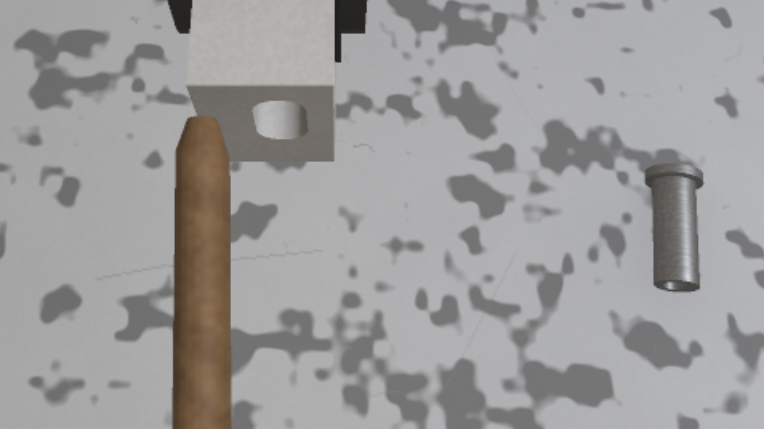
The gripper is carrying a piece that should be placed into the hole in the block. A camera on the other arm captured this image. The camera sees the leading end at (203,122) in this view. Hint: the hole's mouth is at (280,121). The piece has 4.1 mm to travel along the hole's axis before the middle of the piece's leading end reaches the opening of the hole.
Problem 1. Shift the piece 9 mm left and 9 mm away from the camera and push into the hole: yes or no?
No. That move goes the wrong way. Swing the piece's tail end 3° left and 10° towards the camera, pivoting on its leading end. Move the piece 9 mm right and 9 mm away from the camera. Then push it straight in.
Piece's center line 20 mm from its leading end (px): (203,298)
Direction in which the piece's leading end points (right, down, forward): [-0.04, -0.96, 0.28]
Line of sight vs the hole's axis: 69°
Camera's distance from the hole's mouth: 12.2 cm
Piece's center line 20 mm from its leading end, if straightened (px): (191,294)
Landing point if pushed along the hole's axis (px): (205,90)
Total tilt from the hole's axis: 11°
